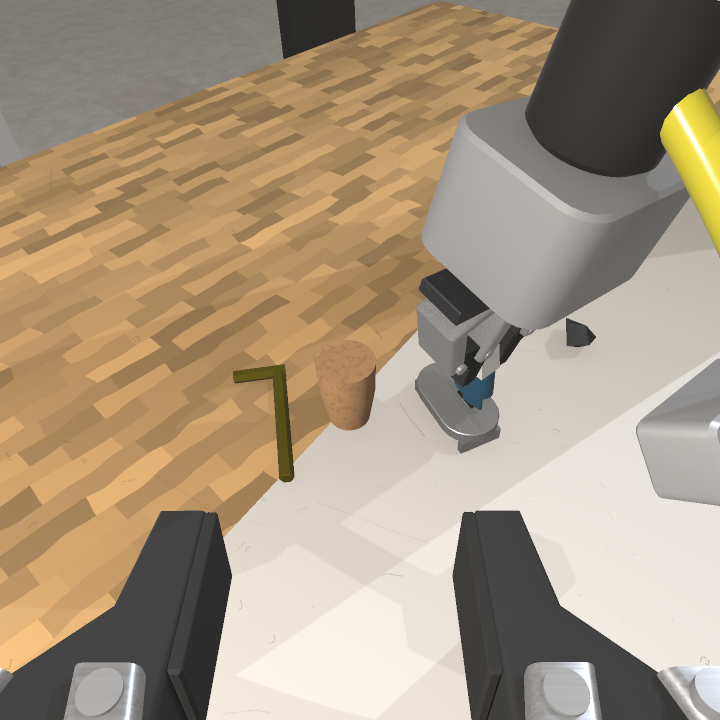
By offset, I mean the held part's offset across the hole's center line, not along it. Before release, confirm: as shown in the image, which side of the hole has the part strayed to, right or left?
Right
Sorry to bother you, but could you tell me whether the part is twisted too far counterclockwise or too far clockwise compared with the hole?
Counterclockwise
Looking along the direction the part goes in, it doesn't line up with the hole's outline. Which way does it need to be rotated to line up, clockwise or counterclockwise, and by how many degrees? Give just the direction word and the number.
clockwise 15
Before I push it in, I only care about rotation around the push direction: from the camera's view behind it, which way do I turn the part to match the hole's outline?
Clockwise
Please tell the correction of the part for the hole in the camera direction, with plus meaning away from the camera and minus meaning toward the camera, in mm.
+3.9 mm
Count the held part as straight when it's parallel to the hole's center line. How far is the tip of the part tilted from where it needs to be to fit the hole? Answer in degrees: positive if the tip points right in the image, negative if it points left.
+3°
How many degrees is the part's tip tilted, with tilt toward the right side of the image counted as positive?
3°
